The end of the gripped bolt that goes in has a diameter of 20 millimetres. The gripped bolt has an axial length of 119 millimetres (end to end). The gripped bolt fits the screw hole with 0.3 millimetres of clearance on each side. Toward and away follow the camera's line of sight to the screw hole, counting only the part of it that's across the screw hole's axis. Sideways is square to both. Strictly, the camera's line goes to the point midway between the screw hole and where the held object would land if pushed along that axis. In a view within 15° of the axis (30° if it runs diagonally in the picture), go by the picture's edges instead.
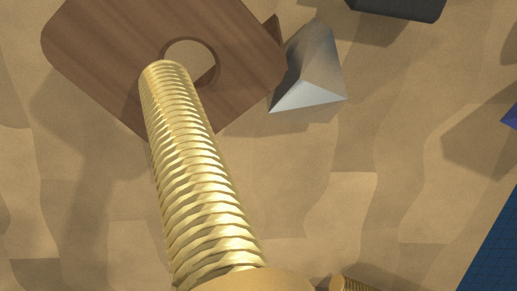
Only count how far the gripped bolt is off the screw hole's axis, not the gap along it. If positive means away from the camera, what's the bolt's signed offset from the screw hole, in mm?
+6.7 mm
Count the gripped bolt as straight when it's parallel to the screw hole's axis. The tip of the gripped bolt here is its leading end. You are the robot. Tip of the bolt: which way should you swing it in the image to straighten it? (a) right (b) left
a
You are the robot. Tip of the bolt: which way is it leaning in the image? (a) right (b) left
b
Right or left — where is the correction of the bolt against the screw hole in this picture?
Right
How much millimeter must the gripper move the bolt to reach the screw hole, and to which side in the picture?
6.6 mm to the right
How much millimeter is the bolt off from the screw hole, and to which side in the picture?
6.6 mm to the left
